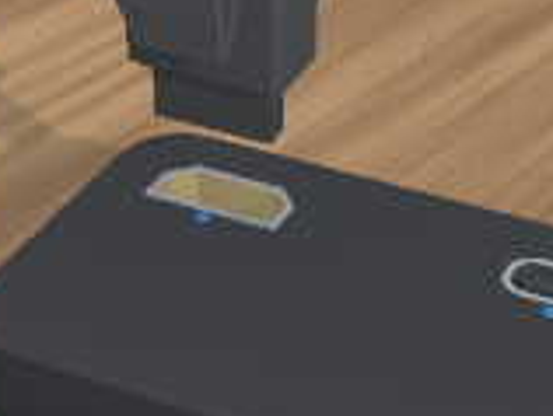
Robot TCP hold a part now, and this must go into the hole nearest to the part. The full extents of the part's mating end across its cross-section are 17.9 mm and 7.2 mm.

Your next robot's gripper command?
It's lined up and straight, so guide it straight in.
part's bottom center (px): [223, 118]
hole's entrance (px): [224, 194]
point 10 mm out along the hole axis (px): [224, 133]
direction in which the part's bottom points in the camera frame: [-0.01, 0.86, 0.51]
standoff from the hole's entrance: 12.4 mm
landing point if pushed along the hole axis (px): [224, 193]
